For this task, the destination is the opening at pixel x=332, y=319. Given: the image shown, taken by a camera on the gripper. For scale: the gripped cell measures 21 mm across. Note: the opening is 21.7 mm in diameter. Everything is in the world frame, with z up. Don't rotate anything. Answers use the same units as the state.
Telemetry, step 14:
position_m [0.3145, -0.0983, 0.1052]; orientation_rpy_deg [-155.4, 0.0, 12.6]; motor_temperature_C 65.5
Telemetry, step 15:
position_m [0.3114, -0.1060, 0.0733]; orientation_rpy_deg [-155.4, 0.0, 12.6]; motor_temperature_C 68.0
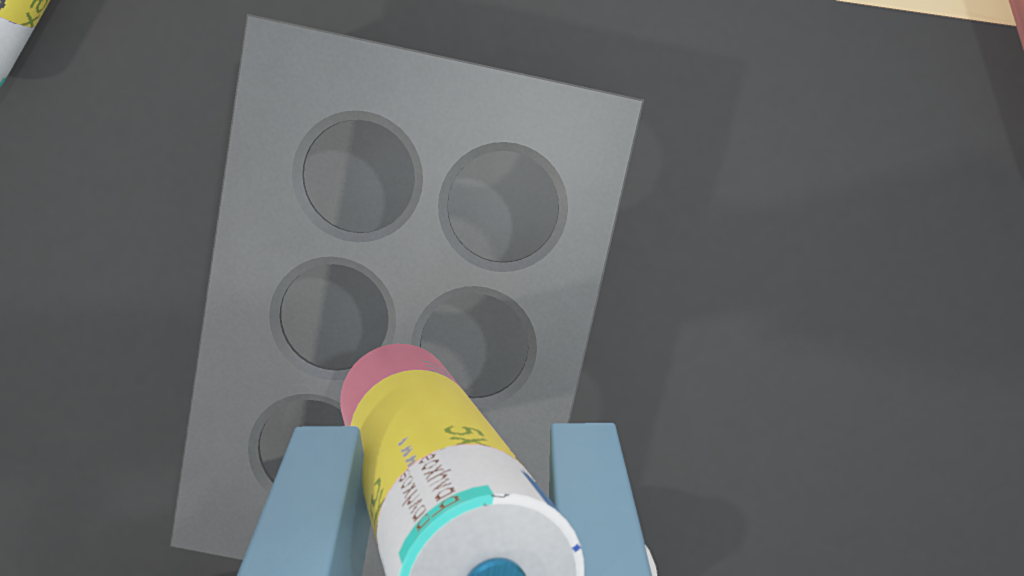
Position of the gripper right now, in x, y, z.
[0.3114, -0.1060, 0.0733]

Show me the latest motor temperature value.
68.0 C
